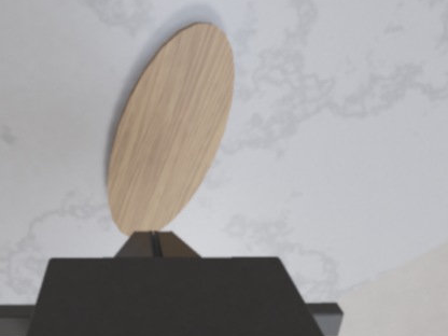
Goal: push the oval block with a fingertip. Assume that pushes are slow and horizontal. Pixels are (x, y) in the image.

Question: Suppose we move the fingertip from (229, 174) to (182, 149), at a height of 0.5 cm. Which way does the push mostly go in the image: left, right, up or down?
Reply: left

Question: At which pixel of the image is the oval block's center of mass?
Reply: (166, 139)

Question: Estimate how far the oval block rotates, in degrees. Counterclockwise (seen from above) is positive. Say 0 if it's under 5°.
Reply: 0
